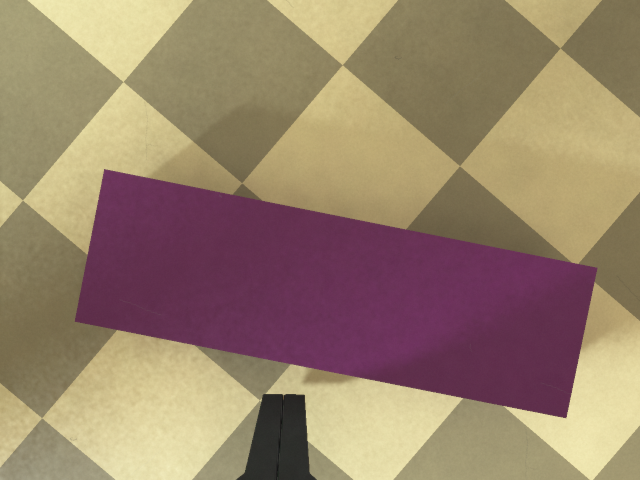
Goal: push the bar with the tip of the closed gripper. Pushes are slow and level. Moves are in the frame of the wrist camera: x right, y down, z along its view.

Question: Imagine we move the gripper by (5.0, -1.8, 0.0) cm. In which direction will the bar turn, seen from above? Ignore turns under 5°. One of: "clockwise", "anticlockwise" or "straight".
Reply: anticlockwise
